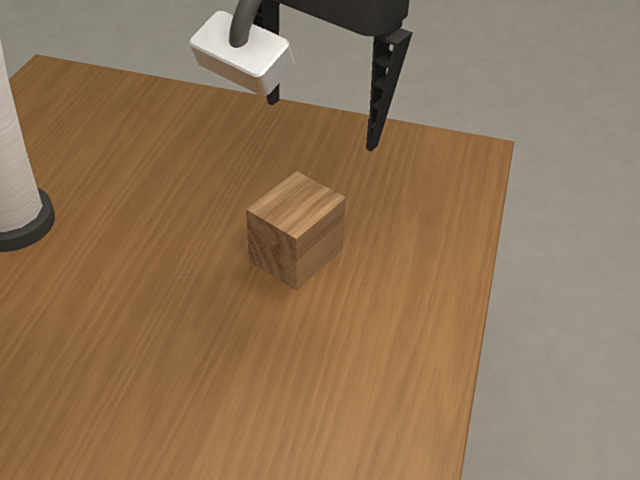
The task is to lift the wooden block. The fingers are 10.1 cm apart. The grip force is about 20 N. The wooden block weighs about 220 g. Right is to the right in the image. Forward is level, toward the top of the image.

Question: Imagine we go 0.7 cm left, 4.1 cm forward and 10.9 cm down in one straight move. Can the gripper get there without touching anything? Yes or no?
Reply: Yes
